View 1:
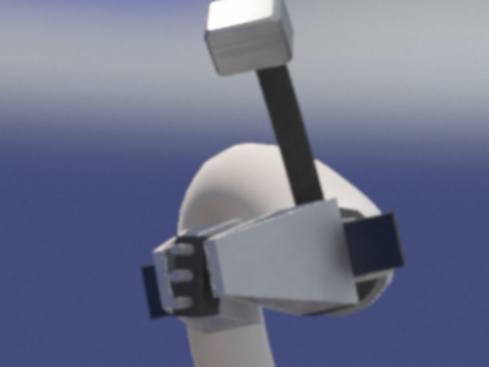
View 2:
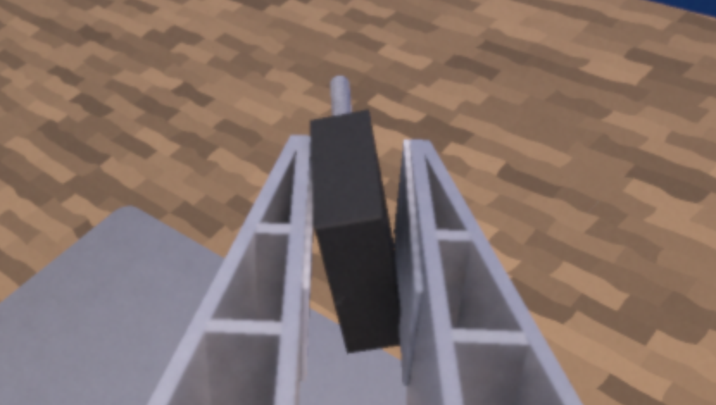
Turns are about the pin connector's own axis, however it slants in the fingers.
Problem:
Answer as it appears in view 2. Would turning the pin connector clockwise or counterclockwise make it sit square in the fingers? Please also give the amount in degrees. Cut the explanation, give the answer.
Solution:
13° clockwise
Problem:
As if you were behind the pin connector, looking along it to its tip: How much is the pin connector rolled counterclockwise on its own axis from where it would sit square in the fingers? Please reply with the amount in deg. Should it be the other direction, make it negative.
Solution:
13
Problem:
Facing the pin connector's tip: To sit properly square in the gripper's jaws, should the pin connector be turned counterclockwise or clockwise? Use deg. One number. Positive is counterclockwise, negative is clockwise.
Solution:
13
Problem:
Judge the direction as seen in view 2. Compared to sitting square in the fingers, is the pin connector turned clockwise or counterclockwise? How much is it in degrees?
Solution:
13° counterclockwise
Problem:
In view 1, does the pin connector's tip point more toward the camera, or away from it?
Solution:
toward
